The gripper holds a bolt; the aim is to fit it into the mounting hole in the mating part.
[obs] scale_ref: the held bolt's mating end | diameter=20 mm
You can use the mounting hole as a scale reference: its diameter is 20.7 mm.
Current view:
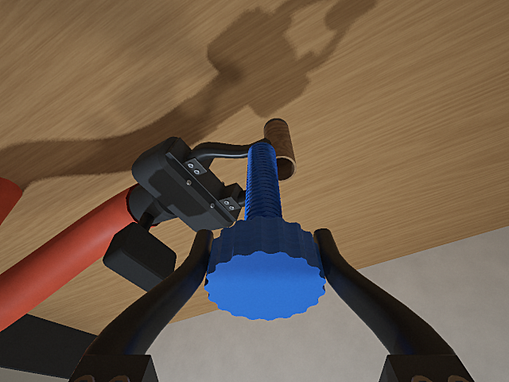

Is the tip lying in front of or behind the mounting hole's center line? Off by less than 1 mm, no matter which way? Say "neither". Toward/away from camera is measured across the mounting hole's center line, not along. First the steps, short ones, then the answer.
Tip at (261, 153), mounting hole at (280, 169)
Gap along the axis ≈ 4.5 mm
Pushed straight in, it lands at (261, 150)
Its miss has a component of 20.2 px toward the viewer
Scale that way ≈ 1.16 px/mm
Offset = 20.2 / 1.16 = 17.4 mm
Answer: in front
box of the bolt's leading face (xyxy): [249, 142, 274, 164]
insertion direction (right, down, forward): [0.01, -0.61, 0.79]
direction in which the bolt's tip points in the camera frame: [0.01, -0.61, 0.79]
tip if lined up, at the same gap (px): (281, 172)
